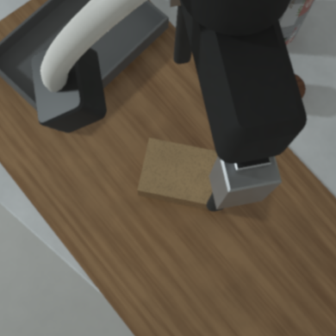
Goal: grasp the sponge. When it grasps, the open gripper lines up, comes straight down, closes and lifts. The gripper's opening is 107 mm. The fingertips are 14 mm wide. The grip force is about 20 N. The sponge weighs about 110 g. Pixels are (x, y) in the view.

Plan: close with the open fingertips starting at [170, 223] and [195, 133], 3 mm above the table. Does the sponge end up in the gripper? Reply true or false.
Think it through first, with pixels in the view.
Way in: clear.
The fingers overlap it by 22 mm from their tips.
Width at the pads: 59 mm
Once gripped, the pads press on it head-on.
Weight: about 110 g
Center of mass: [184, 175], 2 mm horizontally from the middle of where it's gripped
The pads can hold that.
Answer: true
